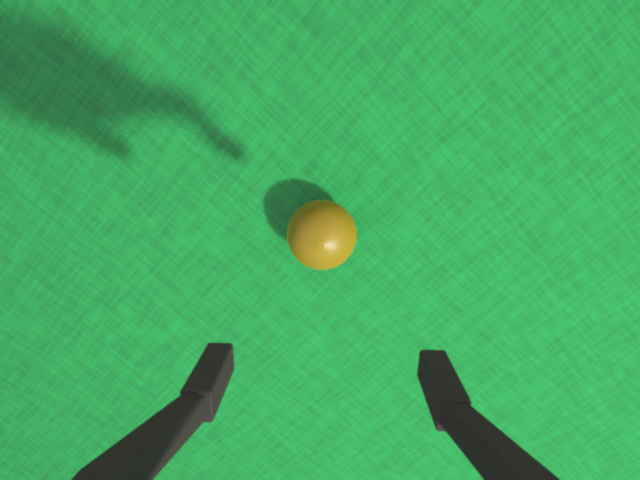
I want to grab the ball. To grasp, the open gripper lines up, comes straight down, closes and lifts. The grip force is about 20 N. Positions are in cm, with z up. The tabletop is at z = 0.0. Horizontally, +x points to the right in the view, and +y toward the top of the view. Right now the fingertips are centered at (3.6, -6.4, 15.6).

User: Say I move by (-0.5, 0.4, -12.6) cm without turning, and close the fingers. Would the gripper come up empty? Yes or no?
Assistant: No

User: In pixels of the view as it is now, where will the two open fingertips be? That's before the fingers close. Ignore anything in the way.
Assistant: (273, 244) and (369, 246)
